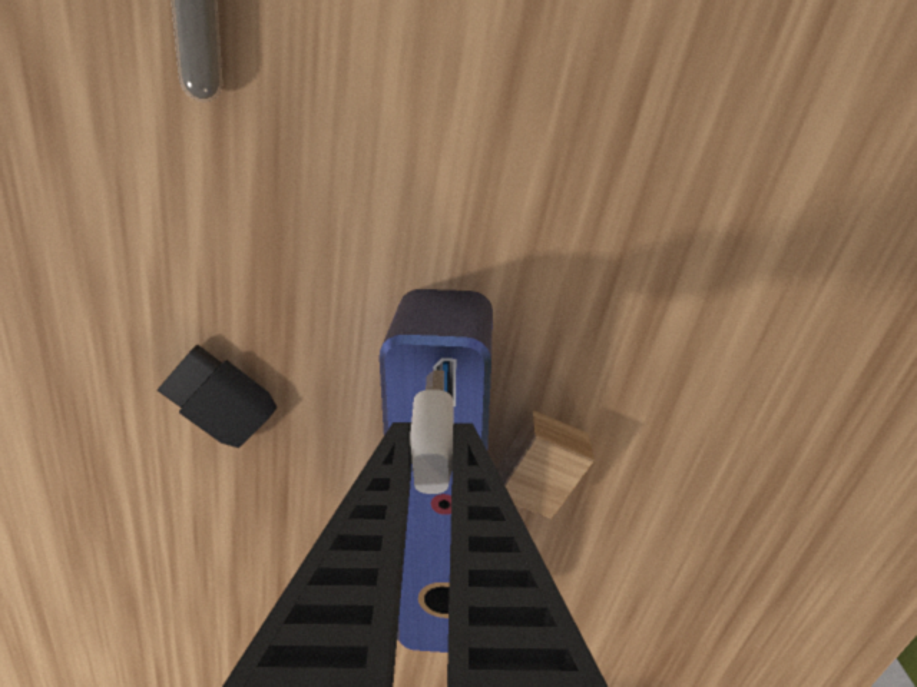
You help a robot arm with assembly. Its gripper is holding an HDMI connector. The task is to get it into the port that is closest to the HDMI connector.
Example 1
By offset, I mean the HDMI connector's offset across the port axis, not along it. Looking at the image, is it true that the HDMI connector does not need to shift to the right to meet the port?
No

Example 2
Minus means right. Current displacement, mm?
2.1 mm

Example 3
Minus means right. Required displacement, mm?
-2.1 mm

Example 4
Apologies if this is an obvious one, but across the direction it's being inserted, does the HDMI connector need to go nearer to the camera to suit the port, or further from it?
further

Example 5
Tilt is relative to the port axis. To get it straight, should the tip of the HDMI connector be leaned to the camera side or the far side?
Lean it 13.0° to the far side.

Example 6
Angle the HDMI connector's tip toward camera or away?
away

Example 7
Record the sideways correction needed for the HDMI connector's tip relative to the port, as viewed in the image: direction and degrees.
Right, 5.4°

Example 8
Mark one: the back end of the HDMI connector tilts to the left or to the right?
right

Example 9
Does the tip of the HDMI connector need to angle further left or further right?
Further right
